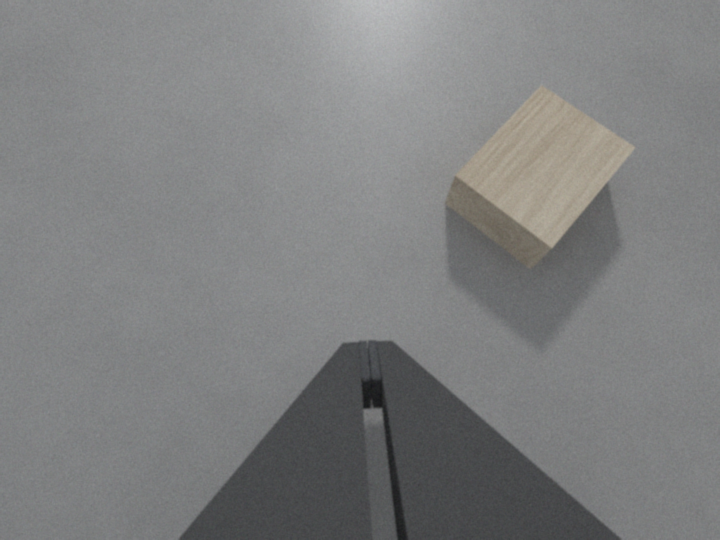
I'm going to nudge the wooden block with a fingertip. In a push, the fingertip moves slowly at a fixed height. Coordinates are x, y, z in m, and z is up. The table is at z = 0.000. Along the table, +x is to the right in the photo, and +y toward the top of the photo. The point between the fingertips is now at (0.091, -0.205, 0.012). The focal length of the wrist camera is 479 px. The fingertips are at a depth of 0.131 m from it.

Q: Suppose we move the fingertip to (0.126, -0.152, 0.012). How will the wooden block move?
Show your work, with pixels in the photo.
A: The push goes from (367, 353) to (478, 182).
In the photo, it goes mostly up.
The center of mass is at (536, 176). Projected to the push's height, it's at (539, 171).
The push's line passes left of the center of mass.
Pushing up, left of the center of mass, turns it clockwise.
Answer: It slides, and turns clockwise by about 15° (seen from above).

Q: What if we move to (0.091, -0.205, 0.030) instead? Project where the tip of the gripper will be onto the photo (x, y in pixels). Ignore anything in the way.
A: (369, 340)

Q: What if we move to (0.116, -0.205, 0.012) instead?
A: (459, 353)
